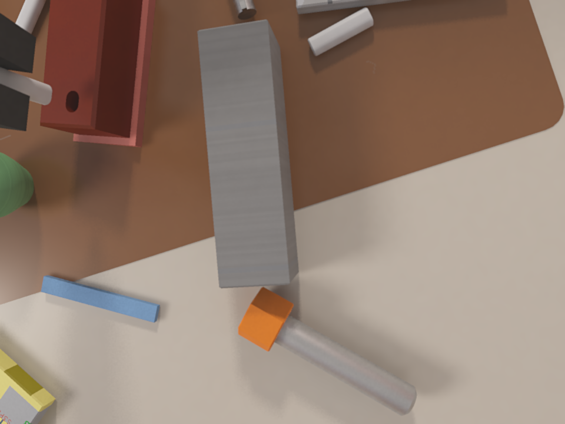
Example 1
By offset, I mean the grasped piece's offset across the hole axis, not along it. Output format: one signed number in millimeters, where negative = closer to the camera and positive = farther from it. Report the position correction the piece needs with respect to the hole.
-2.1

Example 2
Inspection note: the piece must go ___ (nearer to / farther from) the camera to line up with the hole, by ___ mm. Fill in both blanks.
Nearer to, 2.1 mm

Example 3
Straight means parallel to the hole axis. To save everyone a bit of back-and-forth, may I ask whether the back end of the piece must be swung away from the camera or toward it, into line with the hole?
Away
